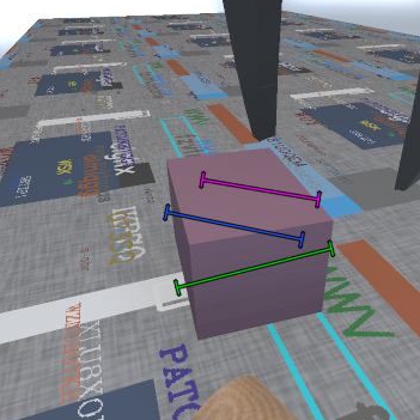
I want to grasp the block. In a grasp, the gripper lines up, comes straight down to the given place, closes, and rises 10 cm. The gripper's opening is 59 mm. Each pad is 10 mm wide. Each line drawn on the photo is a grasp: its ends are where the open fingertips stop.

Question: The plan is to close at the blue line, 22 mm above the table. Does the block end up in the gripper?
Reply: No.
